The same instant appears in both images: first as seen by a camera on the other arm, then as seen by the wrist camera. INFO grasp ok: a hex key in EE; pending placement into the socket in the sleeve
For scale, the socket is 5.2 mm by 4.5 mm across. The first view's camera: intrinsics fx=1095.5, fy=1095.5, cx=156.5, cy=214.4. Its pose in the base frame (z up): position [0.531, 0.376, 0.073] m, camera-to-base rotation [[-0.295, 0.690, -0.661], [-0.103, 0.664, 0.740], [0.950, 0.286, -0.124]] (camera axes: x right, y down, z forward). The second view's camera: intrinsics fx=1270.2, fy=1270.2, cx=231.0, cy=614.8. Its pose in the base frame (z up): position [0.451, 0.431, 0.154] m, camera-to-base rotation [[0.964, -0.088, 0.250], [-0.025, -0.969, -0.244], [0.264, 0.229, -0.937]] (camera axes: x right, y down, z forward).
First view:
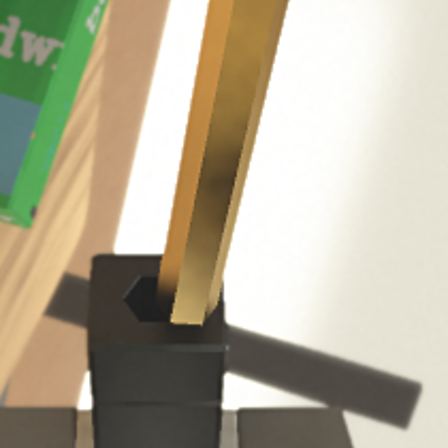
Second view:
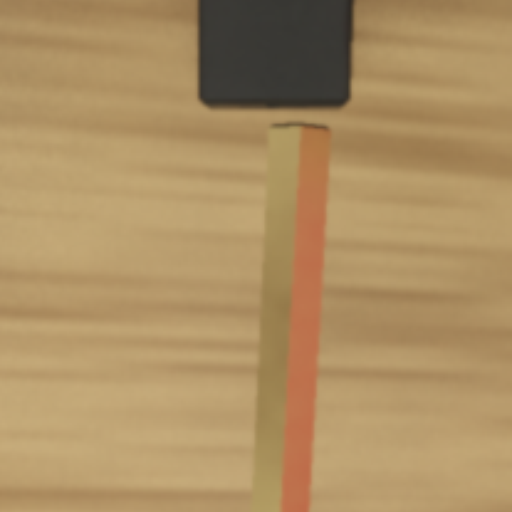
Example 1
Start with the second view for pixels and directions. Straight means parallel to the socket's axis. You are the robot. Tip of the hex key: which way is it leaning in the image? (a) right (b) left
a
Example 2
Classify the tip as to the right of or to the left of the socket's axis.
Right
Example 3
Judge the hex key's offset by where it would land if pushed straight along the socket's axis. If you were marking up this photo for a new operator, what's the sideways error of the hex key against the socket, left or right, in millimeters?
Right, 1.8 mm
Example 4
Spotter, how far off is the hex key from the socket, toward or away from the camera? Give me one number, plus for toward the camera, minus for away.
+2.2 mm
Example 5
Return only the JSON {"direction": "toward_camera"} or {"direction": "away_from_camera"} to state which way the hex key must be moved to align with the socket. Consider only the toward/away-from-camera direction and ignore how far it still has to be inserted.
{"direction": "away_from_camera"}
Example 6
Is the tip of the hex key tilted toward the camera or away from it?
away
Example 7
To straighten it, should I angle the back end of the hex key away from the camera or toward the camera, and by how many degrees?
Away from the camera, 6.8 degrees
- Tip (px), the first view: [185, 305]
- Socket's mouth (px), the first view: [156, 297]
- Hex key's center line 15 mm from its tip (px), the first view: [215, 158]
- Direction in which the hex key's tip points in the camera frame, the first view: [-0.12, 0.71, 0.69]
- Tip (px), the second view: [299, 126]
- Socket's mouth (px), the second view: [274, 108]
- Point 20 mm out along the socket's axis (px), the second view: [270, 396]
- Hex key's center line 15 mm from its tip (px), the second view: [288, 352]
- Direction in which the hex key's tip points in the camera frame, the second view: [0.04, -0.97, -0.23]
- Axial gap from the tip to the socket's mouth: 1.2 mm
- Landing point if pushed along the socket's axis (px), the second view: [300, 107]
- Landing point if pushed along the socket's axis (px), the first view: [185, 315]
